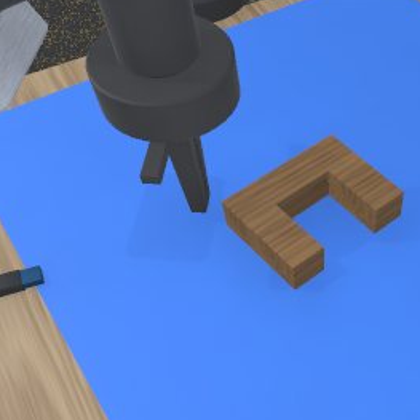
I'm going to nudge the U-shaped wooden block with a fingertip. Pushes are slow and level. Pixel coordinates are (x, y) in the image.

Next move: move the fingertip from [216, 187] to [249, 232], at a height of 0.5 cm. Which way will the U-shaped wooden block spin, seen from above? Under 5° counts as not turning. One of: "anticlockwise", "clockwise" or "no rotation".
anticlockwise
